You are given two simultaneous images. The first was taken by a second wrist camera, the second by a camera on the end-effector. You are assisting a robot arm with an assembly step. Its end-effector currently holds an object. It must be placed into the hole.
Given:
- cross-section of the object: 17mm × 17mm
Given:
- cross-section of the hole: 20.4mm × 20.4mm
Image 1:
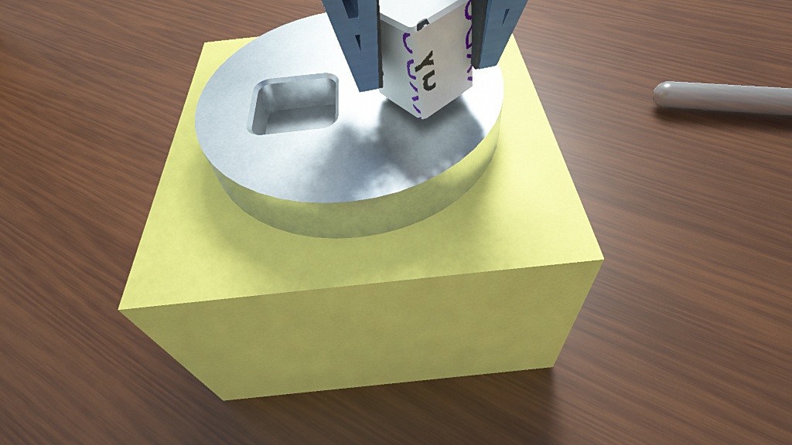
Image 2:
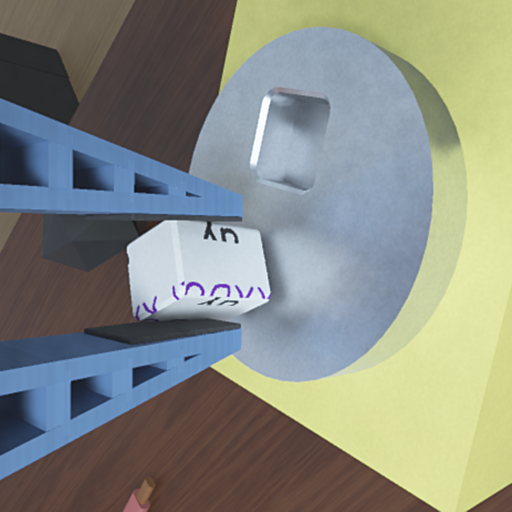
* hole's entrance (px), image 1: [294, 102]
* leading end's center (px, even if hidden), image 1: [425, 90]
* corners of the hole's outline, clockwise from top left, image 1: [258, 82], [335, 73], [334, 124], [248, 133]
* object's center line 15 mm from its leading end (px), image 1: [418, 33]
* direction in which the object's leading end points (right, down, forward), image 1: [0.14, 0.60, 0.79]
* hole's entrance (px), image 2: [288, 139]
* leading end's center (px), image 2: [242, 276]
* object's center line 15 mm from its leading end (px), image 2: [185, 271]
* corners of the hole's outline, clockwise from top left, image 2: [268, 89], [329, 98], [309, 192], [250, 175]
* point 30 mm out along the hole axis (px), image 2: [163, 107]
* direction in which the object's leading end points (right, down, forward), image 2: [0.57, 0.13, 0.81]
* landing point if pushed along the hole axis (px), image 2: [249, 276]
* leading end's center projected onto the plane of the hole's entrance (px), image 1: [425, 96]
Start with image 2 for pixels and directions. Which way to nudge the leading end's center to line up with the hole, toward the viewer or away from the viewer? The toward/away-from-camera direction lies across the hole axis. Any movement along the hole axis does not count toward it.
toward
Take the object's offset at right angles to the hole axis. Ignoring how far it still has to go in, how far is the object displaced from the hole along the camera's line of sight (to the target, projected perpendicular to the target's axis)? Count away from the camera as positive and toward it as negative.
+7 mm
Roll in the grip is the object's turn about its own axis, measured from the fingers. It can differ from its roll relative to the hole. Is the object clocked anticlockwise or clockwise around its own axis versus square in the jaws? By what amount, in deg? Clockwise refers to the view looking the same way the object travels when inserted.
23° anticlockwise
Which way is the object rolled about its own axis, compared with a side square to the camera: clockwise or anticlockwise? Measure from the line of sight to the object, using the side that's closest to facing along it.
anticlockwise
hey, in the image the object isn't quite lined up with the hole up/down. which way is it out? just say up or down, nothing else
down
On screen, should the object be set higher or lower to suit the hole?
higher
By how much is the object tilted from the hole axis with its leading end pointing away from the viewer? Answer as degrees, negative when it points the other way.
1
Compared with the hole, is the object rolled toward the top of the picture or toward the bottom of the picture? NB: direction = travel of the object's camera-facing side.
up
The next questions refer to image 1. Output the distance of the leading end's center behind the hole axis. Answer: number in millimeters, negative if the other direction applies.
-6
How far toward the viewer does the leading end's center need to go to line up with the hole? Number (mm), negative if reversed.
-6
